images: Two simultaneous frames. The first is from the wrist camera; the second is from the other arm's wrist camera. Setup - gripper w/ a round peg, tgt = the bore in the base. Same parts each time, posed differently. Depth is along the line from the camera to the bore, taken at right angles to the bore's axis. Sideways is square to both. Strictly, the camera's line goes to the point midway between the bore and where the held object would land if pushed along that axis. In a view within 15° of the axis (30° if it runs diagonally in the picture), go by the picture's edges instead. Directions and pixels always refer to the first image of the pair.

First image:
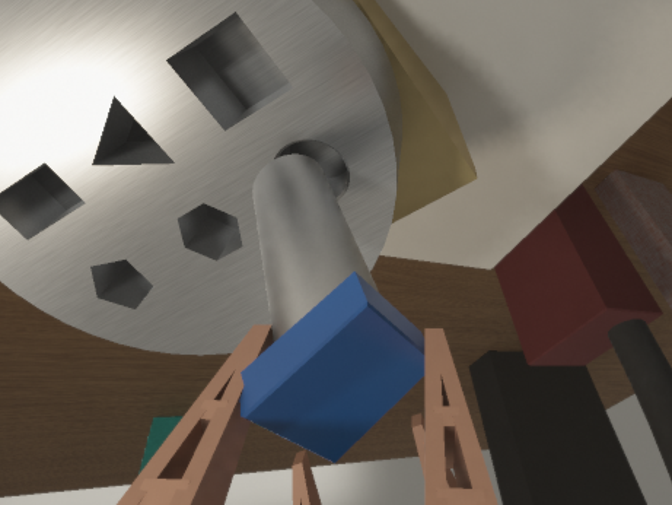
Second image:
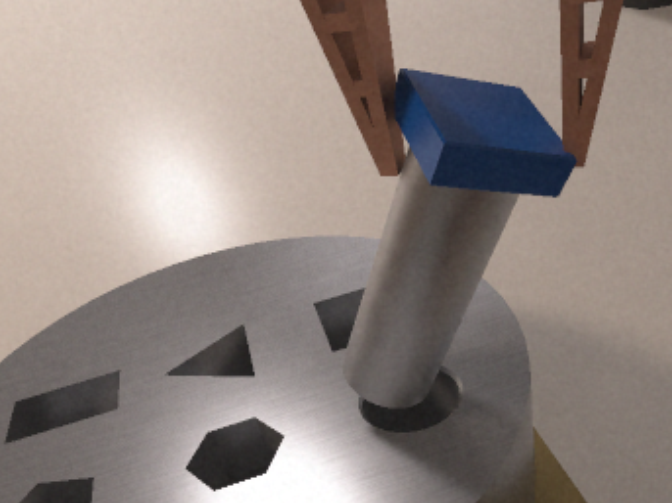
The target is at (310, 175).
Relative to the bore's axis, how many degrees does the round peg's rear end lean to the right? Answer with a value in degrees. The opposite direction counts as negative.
+23
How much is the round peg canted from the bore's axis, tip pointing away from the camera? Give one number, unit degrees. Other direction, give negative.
+13
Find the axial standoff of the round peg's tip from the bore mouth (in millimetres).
8

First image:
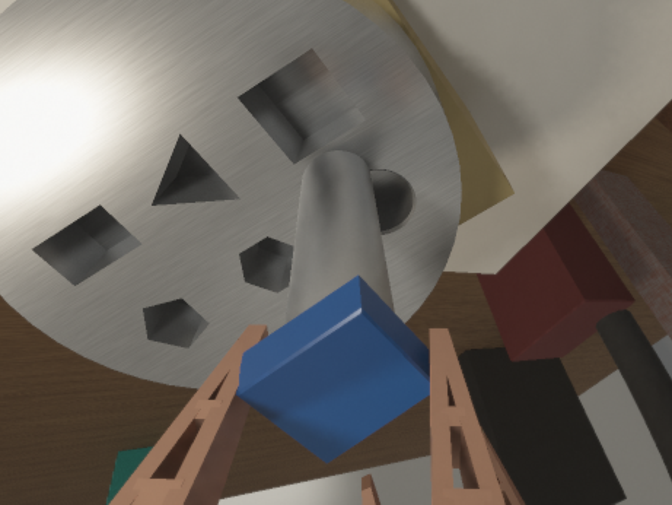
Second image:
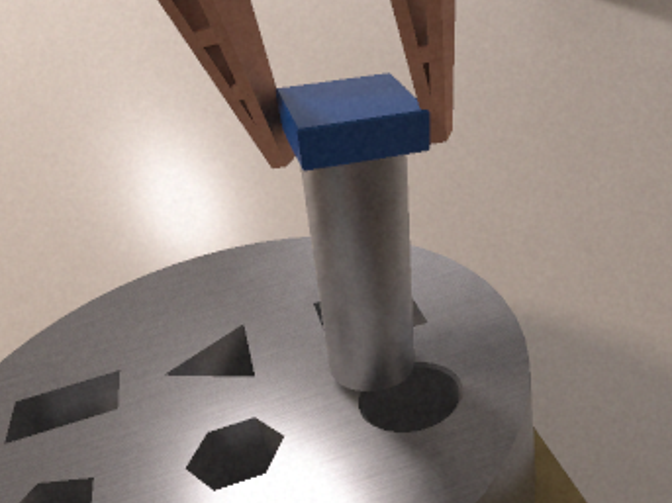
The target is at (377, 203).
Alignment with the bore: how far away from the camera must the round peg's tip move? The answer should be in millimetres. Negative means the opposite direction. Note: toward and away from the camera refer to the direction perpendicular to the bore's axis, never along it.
+10
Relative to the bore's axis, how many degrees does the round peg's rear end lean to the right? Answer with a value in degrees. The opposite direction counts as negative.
+7
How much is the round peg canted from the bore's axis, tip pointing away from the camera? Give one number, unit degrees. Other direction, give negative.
+1
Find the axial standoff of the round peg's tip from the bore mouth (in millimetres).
2

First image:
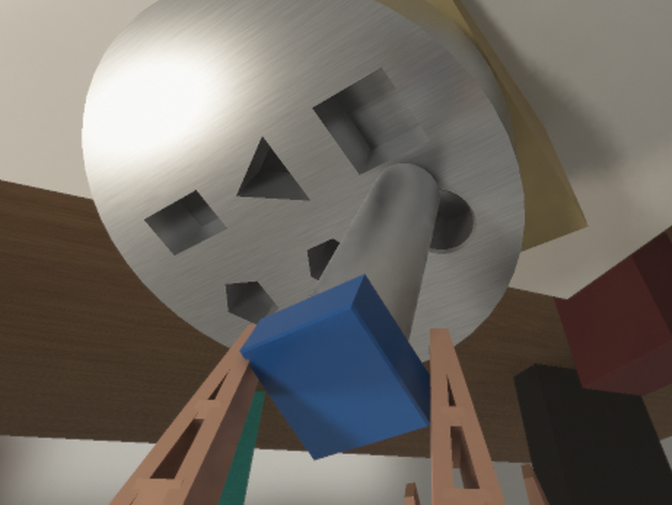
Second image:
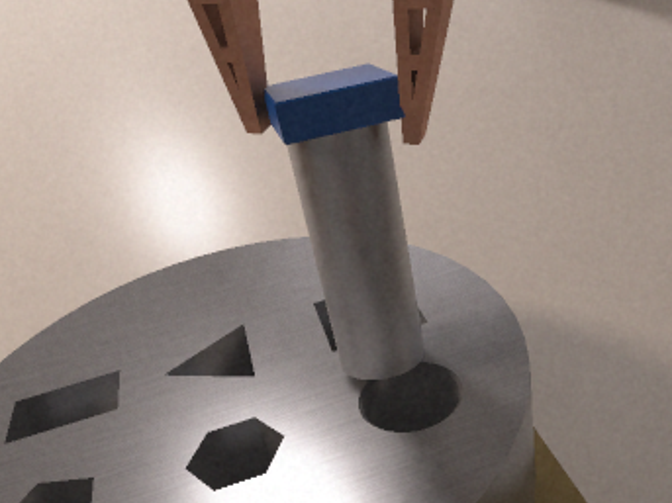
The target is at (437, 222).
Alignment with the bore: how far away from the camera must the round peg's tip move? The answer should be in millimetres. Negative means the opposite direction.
+12
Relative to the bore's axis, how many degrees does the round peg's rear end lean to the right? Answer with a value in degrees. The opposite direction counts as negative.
-3
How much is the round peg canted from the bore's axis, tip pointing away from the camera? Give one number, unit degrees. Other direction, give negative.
+6
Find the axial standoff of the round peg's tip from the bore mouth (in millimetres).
3
